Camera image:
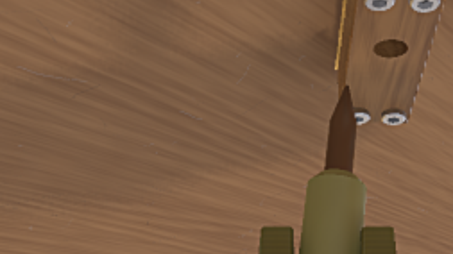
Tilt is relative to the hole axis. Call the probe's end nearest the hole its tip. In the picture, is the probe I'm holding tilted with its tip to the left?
No

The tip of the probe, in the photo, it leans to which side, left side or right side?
right

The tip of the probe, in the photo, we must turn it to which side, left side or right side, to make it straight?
left

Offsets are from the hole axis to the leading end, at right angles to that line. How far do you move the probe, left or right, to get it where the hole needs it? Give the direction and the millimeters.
9.6 mm right
